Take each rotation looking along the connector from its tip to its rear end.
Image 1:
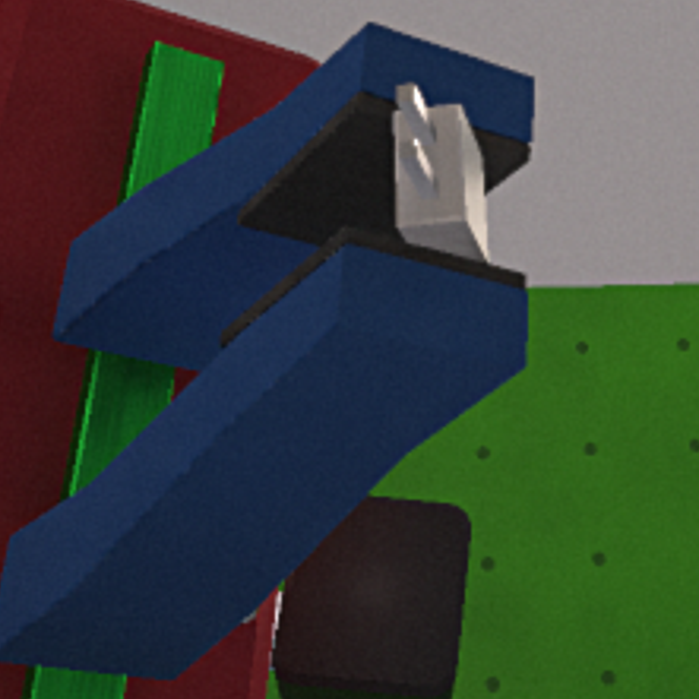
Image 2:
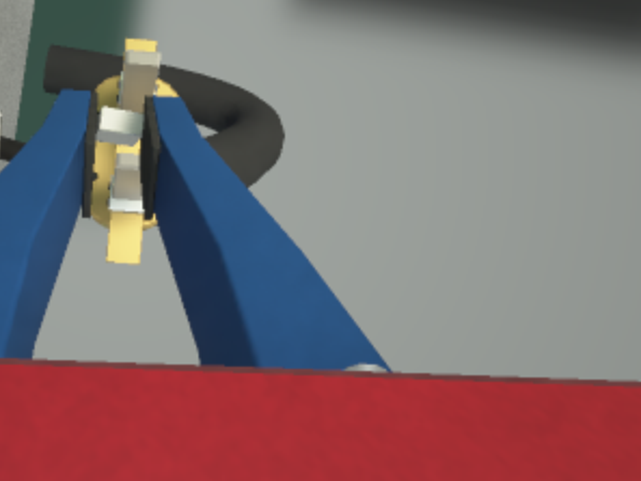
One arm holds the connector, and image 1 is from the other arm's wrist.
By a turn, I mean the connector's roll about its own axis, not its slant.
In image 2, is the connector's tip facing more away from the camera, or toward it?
away
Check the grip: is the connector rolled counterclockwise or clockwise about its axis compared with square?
counterclockwise
